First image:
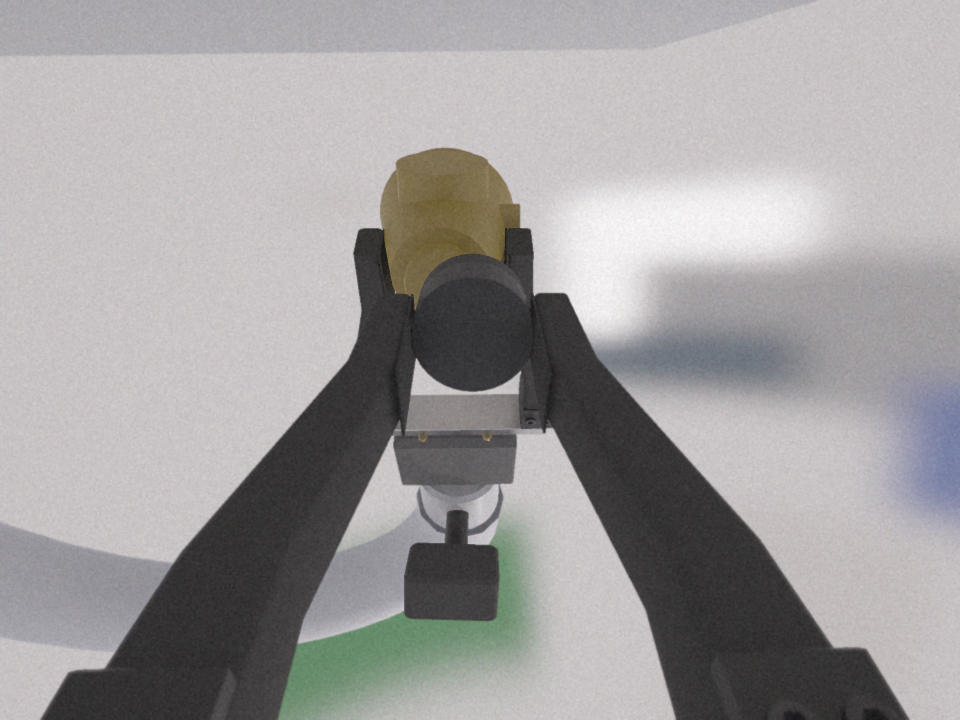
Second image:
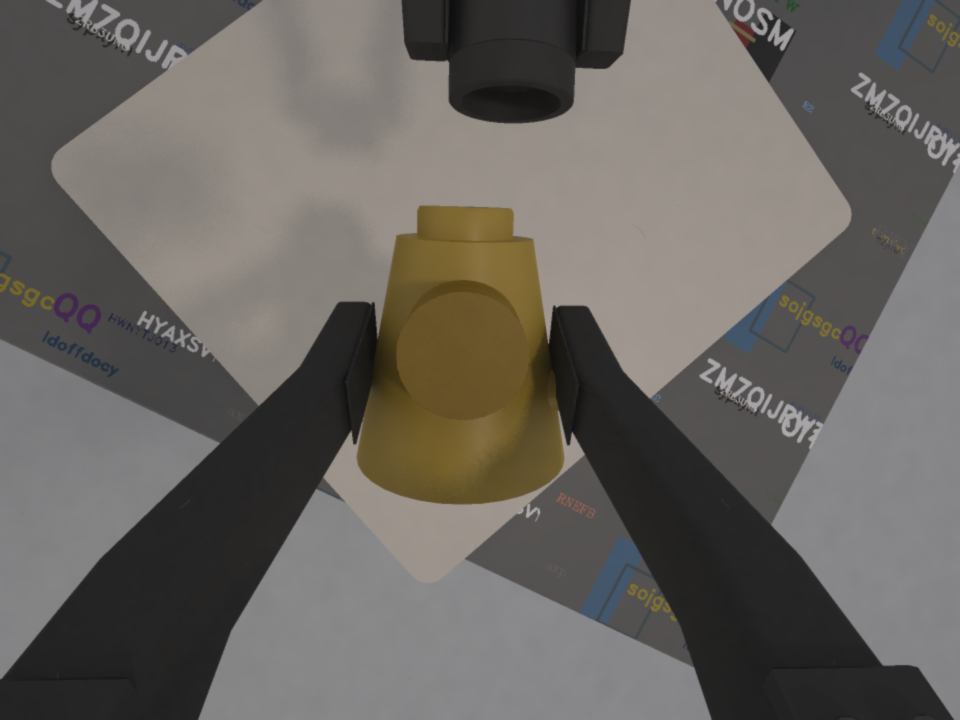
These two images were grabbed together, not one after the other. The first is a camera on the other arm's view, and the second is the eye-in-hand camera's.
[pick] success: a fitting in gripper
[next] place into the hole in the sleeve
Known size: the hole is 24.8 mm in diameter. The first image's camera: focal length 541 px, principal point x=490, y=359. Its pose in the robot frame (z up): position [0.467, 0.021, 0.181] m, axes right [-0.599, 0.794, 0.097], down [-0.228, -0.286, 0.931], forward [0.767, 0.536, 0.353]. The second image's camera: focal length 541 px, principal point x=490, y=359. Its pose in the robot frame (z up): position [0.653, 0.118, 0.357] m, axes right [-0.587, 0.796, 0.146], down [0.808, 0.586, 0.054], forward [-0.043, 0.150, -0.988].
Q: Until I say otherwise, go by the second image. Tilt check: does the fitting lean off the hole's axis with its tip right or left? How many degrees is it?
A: 0°

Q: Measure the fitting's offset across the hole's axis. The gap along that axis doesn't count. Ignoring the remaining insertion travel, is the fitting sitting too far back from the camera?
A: No.

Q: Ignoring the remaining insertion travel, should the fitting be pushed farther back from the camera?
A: Yes.

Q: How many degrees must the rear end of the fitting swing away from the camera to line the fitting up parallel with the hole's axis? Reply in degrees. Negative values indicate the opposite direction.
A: -9

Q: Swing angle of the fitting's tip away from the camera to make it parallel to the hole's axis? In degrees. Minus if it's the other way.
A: +9

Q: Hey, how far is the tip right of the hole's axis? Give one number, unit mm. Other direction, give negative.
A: -10.5

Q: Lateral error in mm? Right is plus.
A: -10.5 mm

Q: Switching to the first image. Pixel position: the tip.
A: x=440, y=285

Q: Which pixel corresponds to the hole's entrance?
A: x=472, y=306

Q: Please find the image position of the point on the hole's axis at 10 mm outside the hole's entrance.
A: x=472, y=295

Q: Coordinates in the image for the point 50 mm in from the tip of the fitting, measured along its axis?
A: x=446, y=231

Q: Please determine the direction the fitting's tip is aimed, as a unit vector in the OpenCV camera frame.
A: [0.03, 0.56, -0.83]

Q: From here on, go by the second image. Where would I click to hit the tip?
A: x=465, y=207

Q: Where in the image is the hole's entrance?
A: x=510, y=104

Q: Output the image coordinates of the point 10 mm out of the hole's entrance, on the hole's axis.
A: x=509, y=146

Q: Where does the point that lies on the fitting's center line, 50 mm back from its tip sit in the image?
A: x=462, y=395

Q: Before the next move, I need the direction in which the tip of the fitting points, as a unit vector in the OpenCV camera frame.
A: [0.03, -0.96, -0.28]

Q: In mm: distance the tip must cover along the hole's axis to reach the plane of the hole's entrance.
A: 25.3 mm

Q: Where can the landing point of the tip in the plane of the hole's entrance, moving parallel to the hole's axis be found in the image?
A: x=468, y=100

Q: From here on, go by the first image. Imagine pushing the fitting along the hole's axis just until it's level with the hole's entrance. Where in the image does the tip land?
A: x=435, y=311

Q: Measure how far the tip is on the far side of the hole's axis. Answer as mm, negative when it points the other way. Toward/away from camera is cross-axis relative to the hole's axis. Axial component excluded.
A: +2.6
